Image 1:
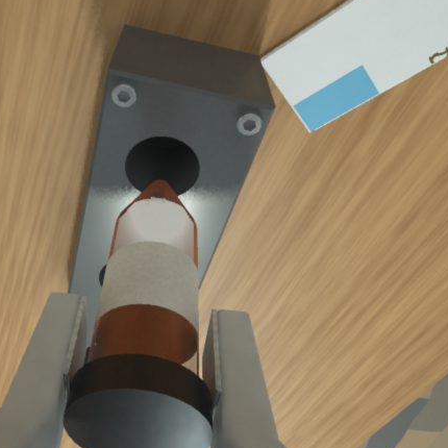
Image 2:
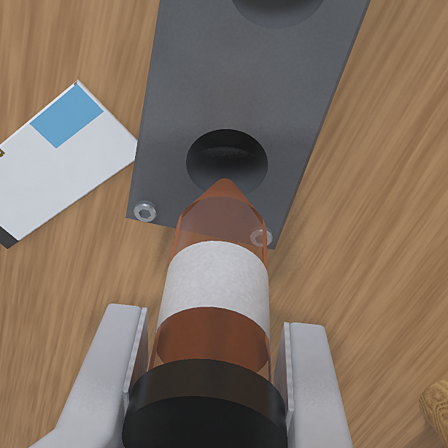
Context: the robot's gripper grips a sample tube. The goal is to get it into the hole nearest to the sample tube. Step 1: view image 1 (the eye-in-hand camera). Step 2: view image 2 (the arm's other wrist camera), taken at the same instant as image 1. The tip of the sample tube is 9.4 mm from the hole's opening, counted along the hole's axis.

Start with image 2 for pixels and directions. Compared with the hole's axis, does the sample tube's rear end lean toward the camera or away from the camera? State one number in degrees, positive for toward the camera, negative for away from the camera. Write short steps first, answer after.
If it were straight, the sample tube would be seen about 35° from end-on
It's seen about 35° from end-on
Its rear end leans 35 - 35 = 0°
Answer: 0

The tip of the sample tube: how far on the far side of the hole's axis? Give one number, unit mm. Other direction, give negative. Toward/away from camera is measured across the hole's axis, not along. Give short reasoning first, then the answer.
Image 2: leading end at (225, 186), hole at (226, 164)
Image 1: leading end at (160, 187), hole at (162, 168)
Let g be the gap along the axis, d the offset away from image 2's camera, and s the offset to the right in image 2
s ≈ 0.1 mm
In image 2 it looks 5.4 mm out along the axis: 0.54 g + 0.84 d = 5.4
In image 1 it looks 5.0 mm out along the axis: 0.56 g - 0.83 d = 5.0
Solving: g = 9.5 mm, d = 0.4 mm
Answer: 0.4

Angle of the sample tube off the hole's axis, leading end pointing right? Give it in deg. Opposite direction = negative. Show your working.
Leading end at (225, 186)
50 mm back along its center line: (211, 357)
If it were straight, that would be at (209, 359)
The difference has a component of 0.9 px right
At about 6.0 px/mm, that's 0.9 / 6.0 = 0.2 mm
Its rear end leans asin(0.2 / 50) = 0° that way
Answer: 0
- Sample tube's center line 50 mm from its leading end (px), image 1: (144, 349)
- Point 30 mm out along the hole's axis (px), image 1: (155, 240)
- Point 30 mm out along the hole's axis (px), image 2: (220, 240)
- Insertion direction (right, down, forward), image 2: [0.09, -0.54, 0.83]
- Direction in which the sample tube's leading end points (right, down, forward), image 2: [0.09, -0.54, 0.84]
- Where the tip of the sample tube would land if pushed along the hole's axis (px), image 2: (226, 166)
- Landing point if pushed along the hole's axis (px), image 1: (161, 167)
